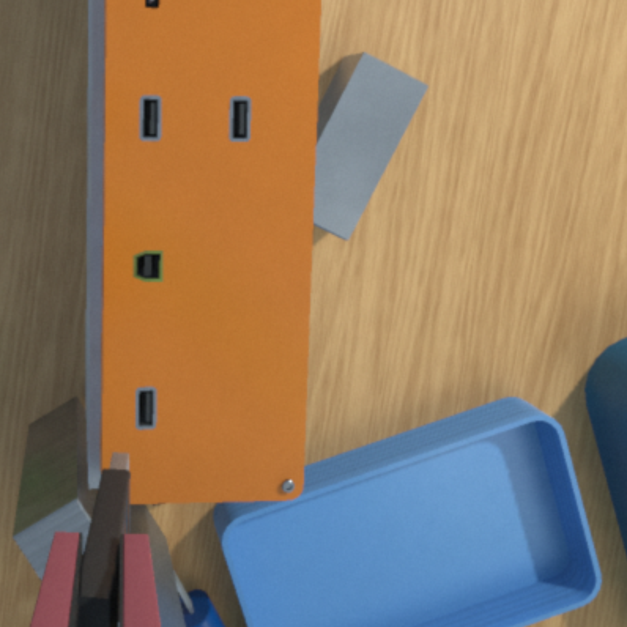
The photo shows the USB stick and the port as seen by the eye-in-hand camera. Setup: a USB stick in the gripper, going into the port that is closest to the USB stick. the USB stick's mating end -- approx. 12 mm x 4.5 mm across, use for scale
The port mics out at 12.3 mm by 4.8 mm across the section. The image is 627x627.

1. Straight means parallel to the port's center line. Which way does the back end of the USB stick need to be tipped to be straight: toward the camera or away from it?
The back end needs to be tipped away from the camera.
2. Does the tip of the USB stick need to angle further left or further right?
Further left
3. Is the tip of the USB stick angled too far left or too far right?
Too far right
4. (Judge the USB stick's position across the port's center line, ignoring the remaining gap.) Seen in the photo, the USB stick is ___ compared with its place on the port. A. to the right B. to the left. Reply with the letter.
B
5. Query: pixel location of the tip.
(120, 473)
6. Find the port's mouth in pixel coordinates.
(146, 408)
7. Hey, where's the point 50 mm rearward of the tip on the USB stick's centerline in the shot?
(95, 619)
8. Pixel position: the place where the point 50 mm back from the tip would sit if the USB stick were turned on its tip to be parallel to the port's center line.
(139, 625)
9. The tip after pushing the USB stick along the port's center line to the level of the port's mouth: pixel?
(112, 410)
